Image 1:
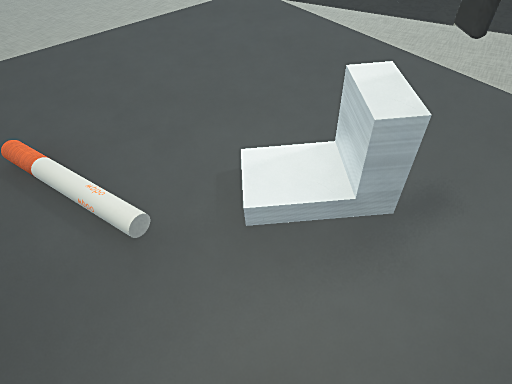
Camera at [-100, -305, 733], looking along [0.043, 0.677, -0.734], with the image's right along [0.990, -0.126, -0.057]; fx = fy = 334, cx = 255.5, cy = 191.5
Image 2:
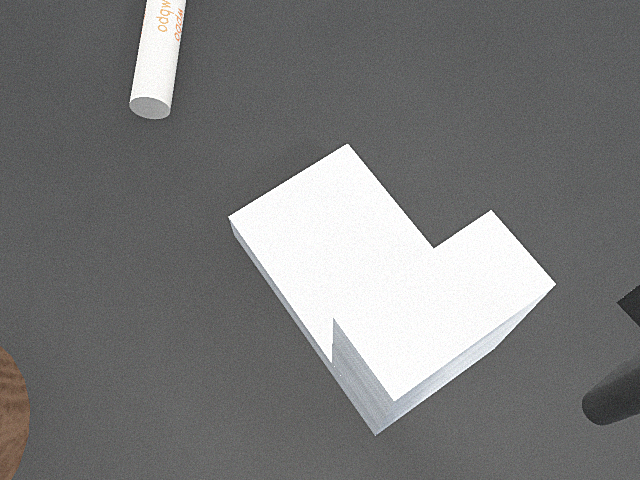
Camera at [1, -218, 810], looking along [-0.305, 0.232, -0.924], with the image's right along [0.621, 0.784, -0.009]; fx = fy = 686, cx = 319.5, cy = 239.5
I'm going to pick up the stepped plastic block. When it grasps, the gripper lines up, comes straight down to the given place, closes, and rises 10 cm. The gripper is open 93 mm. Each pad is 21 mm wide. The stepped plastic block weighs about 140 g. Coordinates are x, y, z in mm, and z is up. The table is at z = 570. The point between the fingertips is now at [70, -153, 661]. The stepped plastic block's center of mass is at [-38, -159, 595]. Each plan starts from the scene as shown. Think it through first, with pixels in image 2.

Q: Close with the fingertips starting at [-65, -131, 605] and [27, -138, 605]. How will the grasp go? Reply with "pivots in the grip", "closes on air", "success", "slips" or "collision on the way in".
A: Open fingertips: [405, 182] and [597, 416]
Their height above the table: 35 mm
Way in: clear.
The fingers overlap it by 36 mm from their tips.
Width at the pads: 25 mm
Once gripped, the pads press on it head-on.
Weight: about 140 g
Center of mass: [391, 302], 29 mm horizontally from the middle of where it's gripped
The pads can hold that.
Answer: success

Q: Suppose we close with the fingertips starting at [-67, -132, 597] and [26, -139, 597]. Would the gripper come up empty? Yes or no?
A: Open fingertips: [398, 191] and [579, 420]
Their height above the table: 27 mm
Way in: clear.
The fingers overlap it by 44 mm from their tips.
Width at the pads: 25 mm
Once gripped, the pads press on it head-on.
Weight: about 140 g
Center of mass: [391, 302], 28 mm horizontally from the middle of where it's gripped
The pads can hold that.
Answer: No

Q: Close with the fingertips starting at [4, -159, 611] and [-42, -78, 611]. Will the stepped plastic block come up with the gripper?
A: Open fingertips: [493, 395] and [571, 134]
Their height above the table: 41 mm
Way in: clear.
The fingers overlap it by 30 mm from their tips.
They only catch its edge, so the first finger pushes it aside.
Answer: No.
